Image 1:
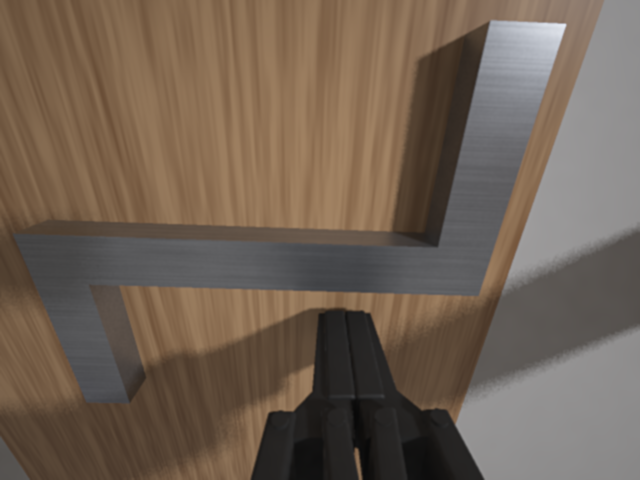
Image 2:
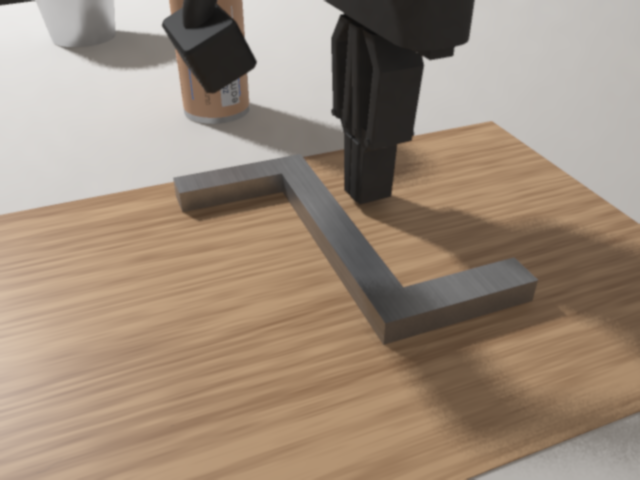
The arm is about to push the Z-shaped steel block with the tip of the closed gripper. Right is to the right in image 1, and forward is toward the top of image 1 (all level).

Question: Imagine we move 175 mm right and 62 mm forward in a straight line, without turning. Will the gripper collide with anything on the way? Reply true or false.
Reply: true
